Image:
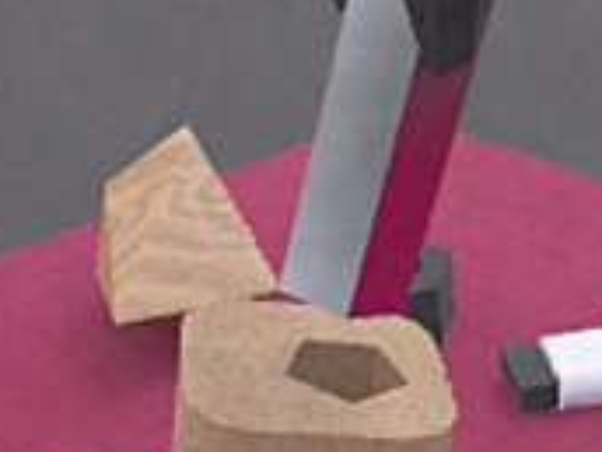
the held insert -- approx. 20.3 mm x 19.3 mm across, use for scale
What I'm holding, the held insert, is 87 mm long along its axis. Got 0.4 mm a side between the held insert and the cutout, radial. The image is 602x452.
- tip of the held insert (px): (339, 295)
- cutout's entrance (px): (345, 368)
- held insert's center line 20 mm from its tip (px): (371, 175)
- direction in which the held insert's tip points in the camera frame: [-0.27, 0.87, 0.42]
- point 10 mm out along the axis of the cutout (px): (354, 315)
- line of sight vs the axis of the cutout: 60°
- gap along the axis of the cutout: 13.5 mm
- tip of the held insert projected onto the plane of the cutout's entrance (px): (328, 367)
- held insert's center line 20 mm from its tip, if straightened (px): (357, 177)

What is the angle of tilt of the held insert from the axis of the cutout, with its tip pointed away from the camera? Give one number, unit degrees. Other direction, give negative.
-7

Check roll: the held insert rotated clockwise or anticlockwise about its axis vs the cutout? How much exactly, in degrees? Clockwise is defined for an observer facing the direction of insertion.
2° clockwise

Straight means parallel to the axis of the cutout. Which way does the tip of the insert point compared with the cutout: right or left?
Left

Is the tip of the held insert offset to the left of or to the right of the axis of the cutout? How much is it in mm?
2.8 mm left

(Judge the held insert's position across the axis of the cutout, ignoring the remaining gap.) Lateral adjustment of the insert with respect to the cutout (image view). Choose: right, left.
Right
